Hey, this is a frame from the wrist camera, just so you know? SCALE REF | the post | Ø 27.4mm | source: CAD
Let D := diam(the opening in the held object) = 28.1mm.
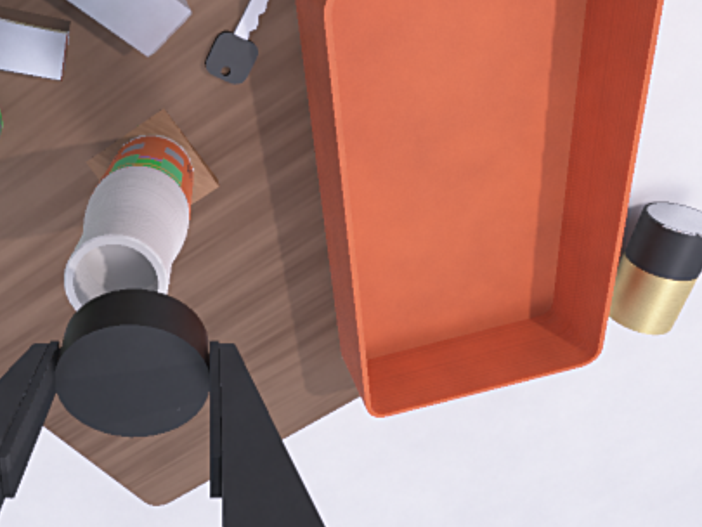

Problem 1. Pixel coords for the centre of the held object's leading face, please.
(136, 345)

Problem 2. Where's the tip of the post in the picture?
(115, 283)

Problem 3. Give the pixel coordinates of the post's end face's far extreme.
(104, 326)

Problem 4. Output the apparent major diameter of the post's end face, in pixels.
101 px

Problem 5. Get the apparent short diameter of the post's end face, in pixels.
90 px

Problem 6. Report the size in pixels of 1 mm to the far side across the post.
3.5

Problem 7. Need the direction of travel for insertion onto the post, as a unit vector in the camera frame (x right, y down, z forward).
[0.00, -0.32, 0.95]

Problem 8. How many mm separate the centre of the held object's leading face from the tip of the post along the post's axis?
27.4 mm

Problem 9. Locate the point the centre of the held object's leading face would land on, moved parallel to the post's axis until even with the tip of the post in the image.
(148, 291)

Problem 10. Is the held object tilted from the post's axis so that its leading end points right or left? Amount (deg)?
Left, 5°

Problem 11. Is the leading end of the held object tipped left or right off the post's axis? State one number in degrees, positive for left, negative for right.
5

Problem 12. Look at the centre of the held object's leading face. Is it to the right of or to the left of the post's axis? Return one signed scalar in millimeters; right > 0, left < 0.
8.8

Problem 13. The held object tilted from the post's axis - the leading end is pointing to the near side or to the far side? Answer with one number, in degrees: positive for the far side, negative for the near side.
-11

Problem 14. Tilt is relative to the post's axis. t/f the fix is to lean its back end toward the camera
true
